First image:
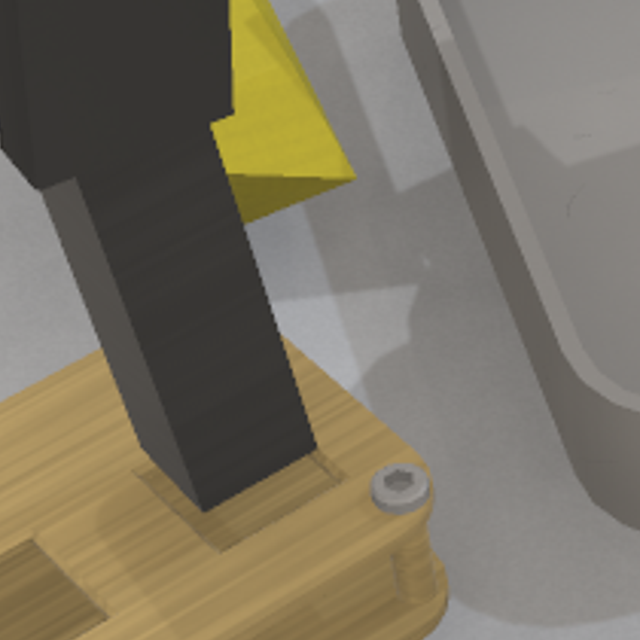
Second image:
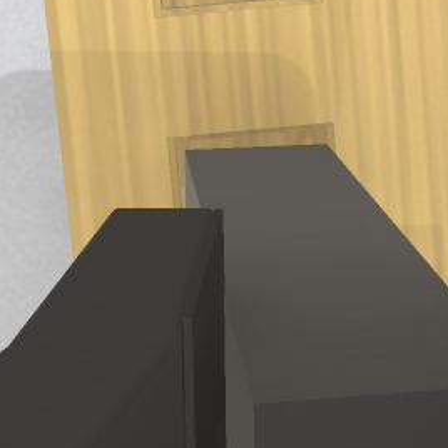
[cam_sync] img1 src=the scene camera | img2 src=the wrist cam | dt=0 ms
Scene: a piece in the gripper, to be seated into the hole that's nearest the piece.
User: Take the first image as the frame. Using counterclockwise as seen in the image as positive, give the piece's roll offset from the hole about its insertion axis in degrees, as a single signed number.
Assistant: -4.4
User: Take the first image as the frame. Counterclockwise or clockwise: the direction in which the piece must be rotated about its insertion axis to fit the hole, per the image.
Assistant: counterclockwise
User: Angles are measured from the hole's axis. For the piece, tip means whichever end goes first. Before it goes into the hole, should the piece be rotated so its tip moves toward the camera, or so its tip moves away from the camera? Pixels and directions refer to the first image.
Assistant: It should be rotated so its tip moves away from the camera.
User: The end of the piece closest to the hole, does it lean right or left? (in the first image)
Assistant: It leans right.
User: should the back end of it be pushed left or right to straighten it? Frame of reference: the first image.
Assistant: right
